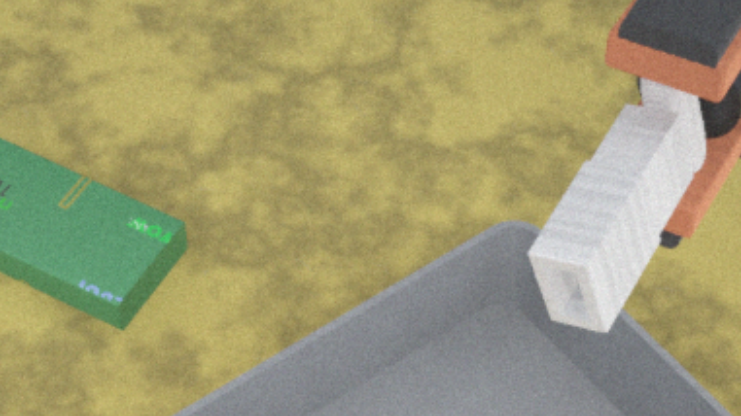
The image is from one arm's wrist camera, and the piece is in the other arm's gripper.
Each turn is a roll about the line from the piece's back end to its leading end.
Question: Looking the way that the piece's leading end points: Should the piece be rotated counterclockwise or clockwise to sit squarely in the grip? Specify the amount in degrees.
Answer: Counterclockwise, 15°
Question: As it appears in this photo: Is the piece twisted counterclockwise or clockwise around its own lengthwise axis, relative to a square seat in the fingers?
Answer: Counterclockwise
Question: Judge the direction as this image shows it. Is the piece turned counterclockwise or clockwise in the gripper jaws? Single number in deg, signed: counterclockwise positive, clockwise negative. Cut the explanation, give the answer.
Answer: 15
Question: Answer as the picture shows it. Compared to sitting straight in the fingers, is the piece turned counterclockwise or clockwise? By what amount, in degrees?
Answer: Counterclockwise, 15°
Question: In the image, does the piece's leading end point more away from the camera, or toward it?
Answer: Toward
